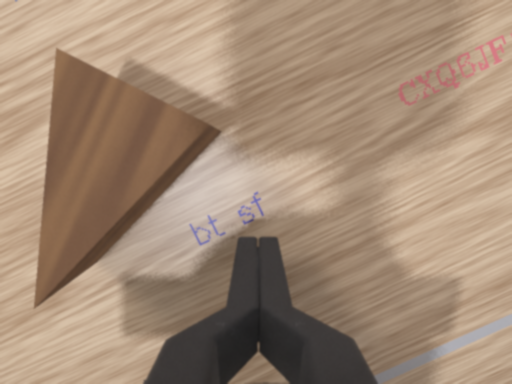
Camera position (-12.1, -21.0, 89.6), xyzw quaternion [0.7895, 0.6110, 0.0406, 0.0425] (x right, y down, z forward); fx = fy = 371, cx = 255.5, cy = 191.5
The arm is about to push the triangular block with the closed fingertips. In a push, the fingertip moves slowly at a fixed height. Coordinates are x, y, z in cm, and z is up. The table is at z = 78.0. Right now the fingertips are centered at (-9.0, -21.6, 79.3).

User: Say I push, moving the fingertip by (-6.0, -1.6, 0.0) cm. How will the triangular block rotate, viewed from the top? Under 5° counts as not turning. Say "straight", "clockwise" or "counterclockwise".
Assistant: counterclockwise
